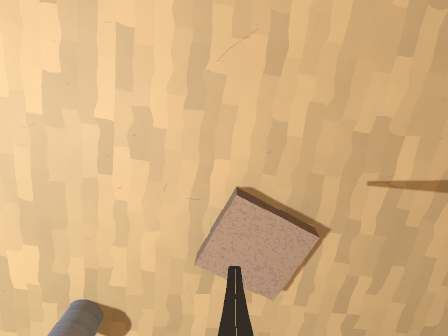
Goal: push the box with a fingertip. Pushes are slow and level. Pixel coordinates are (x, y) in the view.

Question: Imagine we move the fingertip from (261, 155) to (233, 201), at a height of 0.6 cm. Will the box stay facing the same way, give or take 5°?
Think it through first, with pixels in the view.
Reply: In the view, it goes mostly down.
The center of mass is at (255, 245).
The push's line passes left of the center of mass.
Pushing down, left of the center of mass, turns it counterclockwise.
Answer: No.
